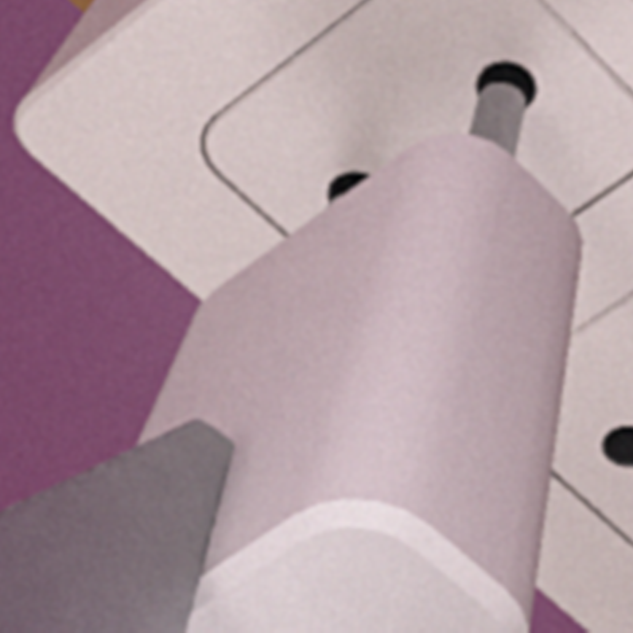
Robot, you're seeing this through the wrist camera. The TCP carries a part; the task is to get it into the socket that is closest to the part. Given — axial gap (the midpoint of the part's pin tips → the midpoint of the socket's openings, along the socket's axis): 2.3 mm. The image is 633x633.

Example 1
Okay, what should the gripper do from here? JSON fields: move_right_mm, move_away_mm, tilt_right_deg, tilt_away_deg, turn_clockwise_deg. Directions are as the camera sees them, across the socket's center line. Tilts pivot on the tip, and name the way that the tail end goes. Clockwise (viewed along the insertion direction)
{"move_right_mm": 0.1, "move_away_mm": 0.0, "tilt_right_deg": 0, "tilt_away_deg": 0, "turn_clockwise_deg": 0}
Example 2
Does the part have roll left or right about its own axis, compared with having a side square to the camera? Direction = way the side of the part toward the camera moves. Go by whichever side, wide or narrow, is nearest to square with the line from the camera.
Right
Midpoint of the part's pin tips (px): [425, 157]
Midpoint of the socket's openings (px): [430, 142]
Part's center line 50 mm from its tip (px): [296, 588]
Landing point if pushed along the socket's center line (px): [429, 142]
